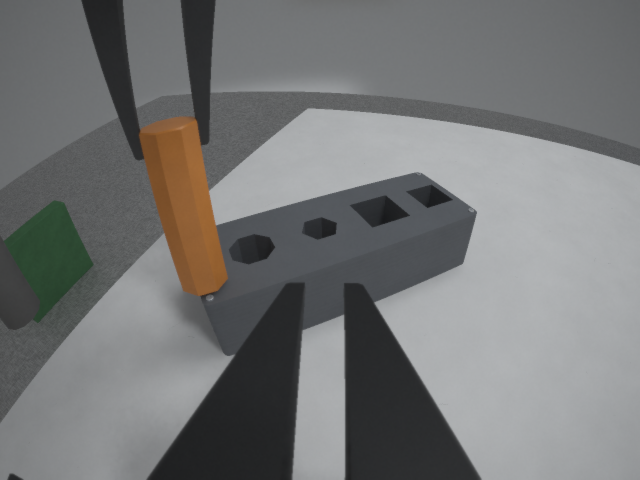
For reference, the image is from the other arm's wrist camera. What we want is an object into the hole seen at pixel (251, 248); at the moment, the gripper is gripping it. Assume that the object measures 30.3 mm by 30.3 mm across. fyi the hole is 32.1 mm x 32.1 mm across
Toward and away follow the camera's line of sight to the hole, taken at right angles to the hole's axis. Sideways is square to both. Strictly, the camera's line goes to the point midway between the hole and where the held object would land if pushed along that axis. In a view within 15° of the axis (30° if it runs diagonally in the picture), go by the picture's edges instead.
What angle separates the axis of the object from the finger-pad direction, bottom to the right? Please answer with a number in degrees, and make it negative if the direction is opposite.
0
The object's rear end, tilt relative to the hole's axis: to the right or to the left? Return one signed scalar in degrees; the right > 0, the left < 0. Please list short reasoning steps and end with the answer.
Bottom at [204, 280]
50 mm back along its center line: [186, 213]
If it were straight, that would be at [183, 216]
The difference has a component of 2.8 px to the right
At about 1.7 px/mm, that's 2.8 / 1.7 = 1.6 mm
Its rear end leans asin(1.6 / 50) = 2° that way, so its bottom points to the left
Answer: 2
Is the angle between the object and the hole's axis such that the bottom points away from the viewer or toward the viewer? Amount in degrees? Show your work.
If it were straight, the object would be seen about 49° from end-on
It's seen about 52° from end-on
Its rear end leans 52 - 49 = 3° away from the viewer, so its bottom points toward the viewer
Answer: 3° toward
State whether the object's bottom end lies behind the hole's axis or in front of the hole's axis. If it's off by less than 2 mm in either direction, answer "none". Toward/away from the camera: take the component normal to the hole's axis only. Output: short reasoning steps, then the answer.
Bottom at [204, 280], hole at [251, 248]
Gap along the axis ≈ 2.8 mm
Pushed straight in, it lands at [205, 283]
Its miss has a component of 21.5 px toward the viewer
Scale that way ≈ 0.92 px/mm
Offset = 21.5 / 0.92 = 23.4 mm
Answer: in front
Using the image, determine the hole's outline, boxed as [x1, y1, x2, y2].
[229, 234, 274, 263]
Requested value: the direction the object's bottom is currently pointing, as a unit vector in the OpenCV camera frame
[0.03, 0.83, 0.56]
